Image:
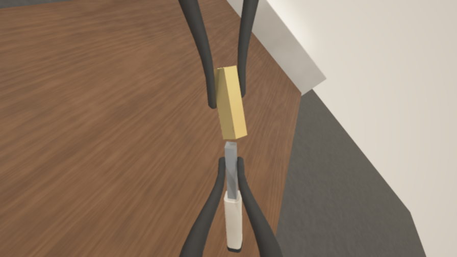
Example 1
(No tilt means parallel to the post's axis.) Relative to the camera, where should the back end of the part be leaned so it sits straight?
Toward the camera
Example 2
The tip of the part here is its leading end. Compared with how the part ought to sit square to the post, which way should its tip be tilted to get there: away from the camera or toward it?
Away from the camera
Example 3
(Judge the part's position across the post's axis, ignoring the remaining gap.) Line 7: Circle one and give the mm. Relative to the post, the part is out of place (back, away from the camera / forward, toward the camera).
Forward, toward the camera, 1.7 mm
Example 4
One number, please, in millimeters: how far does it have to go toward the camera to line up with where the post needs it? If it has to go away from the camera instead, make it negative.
-1.7 mm
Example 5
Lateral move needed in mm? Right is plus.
-2.6 mm
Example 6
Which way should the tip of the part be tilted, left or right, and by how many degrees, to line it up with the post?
Left, 7 degrees
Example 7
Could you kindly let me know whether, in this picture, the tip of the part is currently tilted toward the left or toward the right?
The tip is tilted toward the right.
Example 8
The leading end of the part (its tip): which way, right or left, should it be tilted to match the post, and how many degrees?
Left, 7°
